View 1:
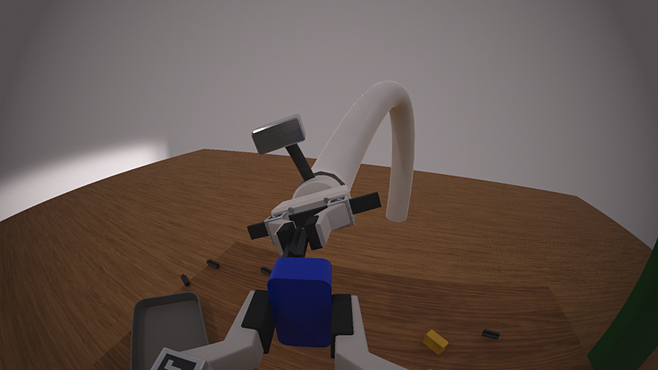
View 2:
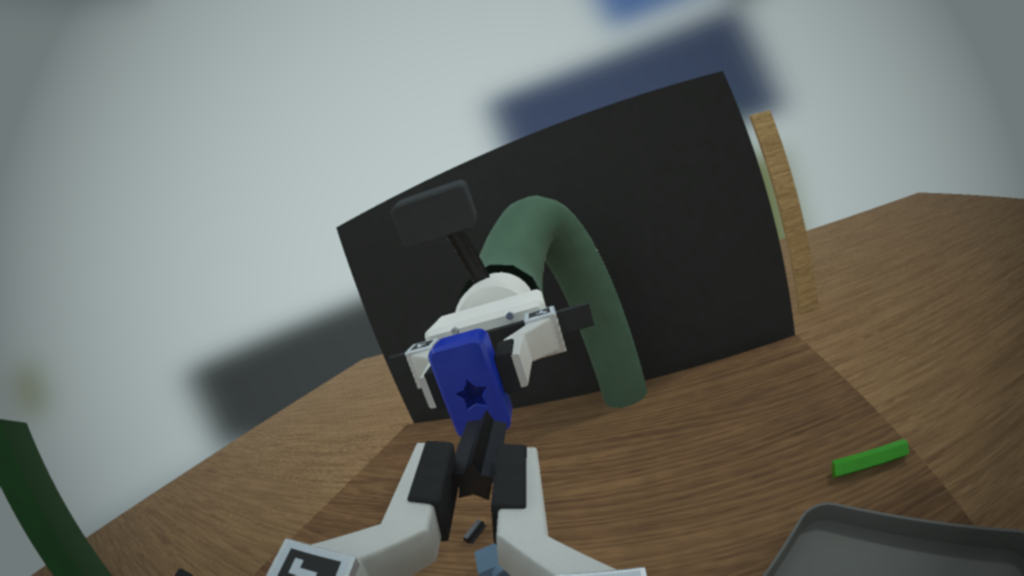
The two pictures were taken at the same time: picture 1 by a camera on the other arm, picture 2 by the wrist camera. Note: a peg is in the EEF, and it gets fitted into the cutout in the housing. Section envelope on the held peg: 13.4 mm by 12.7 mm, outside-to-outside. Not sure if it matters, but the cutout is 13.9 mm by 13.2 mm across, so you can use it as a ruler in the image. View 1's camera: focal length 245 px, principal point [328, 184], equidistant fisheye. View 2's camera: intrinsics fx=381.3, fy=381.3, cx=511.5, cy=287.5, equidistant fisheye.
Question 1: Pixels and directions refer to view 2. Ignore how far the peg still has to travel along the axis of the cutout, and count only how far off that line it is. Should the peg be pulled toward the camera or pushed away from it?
pushed
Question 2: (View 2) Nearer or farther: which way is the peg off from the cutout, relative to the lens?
Nearer
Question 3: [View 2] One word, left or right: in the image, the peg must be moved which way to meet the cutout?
left
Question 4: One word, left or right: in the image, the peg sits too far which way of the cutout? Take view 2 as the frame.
right
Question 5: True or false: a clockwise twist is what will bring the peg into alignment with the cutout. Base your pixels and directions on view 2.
False
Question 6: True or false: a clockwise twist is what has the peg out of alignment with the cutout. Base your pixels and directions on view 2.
True
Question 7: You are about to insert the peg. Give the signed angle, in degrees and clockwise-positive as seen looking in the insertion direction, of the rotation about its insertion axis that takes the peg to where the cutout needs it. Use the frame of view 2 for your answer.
-16°
